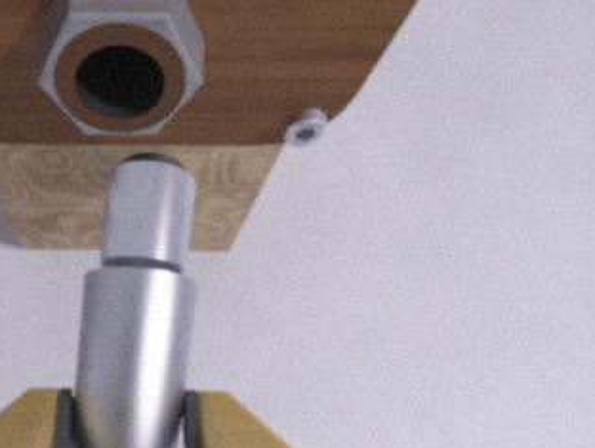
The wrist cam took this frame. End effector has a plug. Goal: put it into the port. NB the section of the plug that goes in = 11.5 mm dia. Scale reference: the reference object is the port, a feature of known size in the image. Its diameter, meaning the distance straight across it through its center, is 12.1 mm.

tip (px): (153, 168)
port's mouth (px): (119, 85)
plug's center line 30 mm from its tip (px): (128, 403)
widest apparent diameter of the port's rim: 91 px
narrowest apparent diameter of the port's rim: 74 px
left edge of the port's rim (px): (74, 85)
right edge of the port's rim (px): (165, 85)
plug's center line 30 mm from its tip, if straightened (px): (148, 403)
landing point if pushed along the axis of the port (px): (155, 69)
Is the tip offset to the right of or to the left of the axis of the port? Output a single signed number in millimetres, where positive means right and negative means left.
5
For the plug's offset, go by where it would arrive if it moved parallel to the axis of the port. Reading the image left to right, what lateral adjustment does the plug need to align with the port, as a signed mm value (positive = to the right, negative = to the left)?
-5 mm
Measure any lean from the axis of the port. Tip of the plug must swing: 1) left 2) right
1
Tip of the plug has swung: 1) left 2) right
2
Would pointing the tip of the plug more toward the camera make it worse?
Yes
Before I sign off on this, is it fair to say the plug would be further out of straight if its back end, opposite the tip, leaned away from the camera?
Yes
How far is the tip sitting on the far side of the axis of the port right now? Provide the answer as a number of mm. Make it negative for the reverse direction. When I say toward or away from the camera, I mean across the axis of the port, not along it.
-3
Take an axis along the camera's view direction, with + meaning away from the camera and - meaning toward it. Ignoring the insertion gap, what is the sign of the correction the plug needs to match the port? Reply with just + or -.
+
